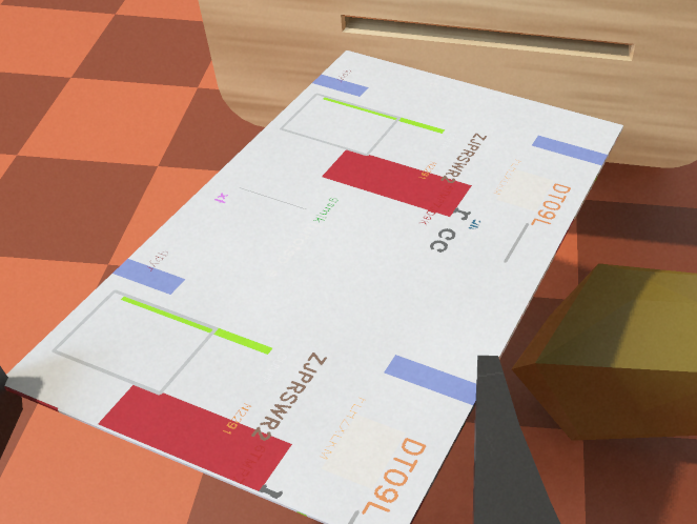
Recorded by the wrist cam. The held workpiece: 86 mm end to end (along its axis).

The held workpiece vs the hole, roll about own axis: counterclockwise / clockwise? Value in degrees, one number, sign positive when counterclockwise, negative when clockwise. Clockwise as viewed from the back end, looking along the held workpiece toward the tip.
1

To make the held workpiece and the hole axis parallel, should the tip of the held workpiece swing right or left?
left

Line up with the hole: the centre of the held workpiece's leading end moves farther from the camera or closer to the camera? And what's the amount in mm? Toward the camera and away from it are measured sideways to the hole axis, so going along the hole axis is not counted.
0 mm
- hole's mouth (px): [487, 38]
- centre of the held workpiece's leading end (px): [479, 87]
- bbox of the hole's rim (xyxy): [344, 17, 631, 57]
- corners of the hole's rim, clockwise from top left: [344, 17], [631, 46], [629, 57], [345, 29]
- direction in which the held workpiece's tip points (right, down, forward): [0.38, -0.69, 0.61]
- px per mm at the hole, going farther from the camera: 4.8
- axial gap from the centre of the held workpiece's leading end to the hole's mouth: 17 mm
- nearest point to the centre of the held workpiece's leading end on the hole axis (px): [479, 85]
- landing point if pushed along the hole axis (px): [487, 40]
